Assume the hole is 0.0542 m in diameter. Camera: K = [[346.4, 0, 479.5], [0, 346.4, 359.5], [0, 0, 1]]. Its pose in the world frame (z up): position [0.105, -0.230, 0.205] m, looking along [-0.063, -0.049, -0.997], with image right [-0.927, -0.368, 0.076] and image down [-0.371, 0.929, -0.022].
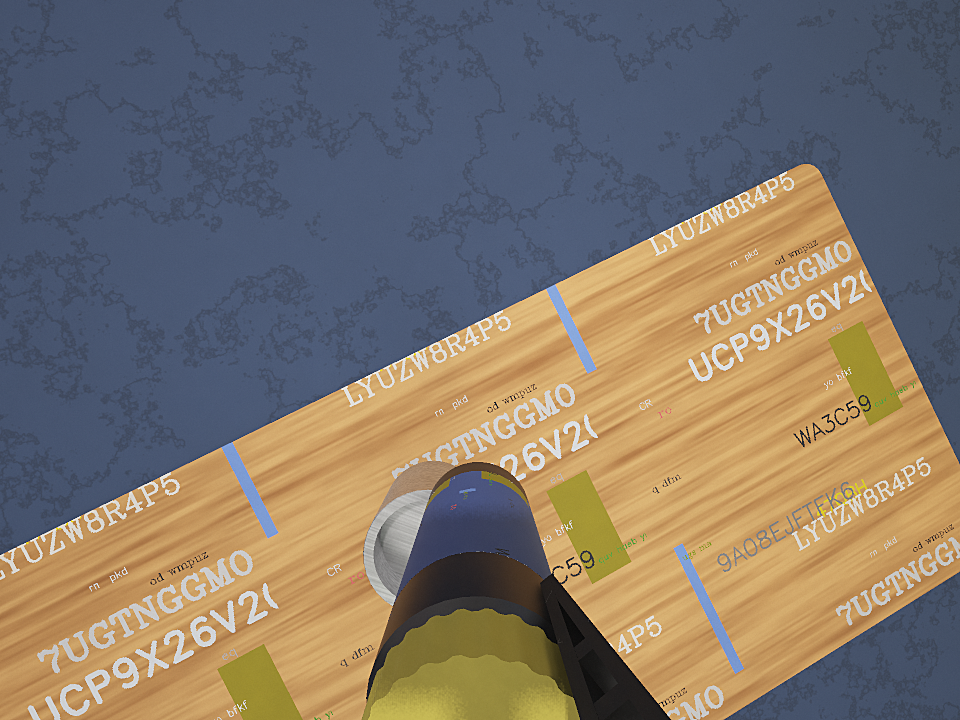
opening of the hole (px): [425, 552]
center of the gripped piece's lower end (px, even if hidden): [478, 510]
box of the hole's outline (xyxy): [373, 500, 477, 604]
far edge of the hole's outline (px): [425, 604]
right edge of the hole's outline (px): [477, 550]
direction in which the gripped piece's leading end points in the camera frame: [0.00, -0.04, 1.00]
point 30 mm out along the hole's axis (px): [420, 588]
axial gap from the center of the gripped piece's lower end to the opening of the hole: 5 mm
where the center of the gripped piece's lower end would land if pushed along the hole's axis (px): [477, 507]
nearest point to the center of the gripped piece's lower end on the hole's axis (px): [425, 556]

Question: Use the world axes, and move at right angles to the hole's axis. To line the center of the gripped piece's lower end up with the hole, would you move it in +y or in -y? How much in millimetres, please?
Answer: +y, 31 mm

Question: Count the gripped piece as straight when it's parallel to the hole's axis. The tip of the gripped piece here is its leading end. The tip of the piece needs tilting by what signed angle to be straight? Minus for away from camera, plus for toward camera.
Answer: -4°

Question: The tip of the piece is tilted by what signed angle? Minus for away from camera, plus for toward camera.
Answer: +4°

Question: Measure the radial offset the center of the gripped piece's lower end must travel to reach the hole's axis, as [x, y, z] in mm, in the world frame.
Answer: [17.0, 31.1, 0.0]

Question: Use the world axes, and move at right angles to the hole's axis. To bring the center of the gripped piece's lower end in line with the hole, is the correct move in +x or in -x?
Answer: +x

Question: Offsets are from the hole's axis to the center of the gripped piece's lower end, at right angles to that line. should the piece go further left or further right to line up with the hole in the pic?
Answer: further left

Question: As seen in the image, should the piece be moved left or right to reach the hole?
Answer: Left

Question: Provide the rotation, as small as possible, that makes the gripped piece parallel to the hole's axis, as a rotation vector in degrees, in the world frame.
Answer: [5, -3, 0]

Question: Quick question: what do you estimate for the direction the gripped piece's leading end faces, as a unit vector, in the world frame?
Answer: [-0.05, -0.09, -1.00]

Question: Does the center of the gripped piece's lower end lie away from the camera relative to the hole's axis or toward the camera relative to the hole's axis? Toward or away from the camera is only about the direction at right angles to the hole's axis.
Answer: toward

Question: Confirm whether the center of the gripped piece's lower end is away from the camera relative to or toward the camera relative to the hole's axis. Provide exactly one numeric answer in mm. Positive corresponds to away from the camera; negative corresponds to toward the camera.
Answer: -23
